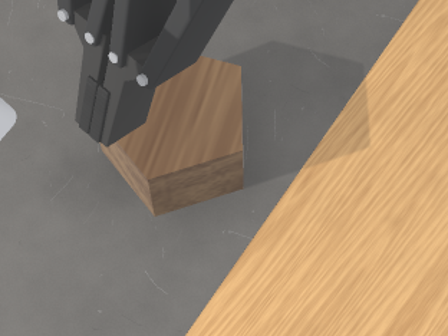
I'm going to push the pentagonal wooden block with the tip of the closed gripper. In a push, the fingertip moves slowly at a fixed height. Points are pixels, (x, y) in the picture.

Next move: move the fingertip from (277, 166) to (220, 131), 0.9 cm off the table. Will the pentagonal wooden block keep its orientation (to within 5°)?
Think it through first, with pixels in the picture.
In the picture, it goes mostly left.
The center of mass is at (177, 129). Projected to the push's height, it's at (178, 140).
The push's line passes above the center of mass.
Pushing left, above the center of mass, turns it counterclockwise.
Answer: No
